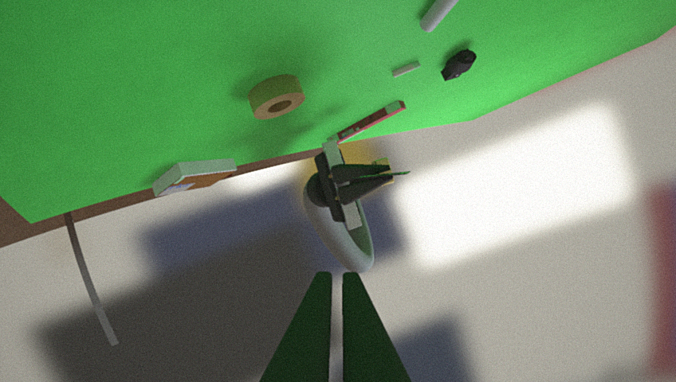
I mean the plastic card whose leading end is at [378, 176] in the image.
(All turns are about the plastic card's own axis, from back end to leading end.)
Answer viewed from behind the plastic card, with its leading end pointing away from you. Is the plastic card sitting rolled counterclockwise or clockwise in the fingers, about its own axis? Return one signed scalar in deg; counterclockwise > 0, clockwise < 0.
11

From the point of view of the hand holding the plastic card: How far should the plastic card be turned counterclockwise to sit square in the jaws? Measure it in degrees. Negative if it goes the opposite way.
-11
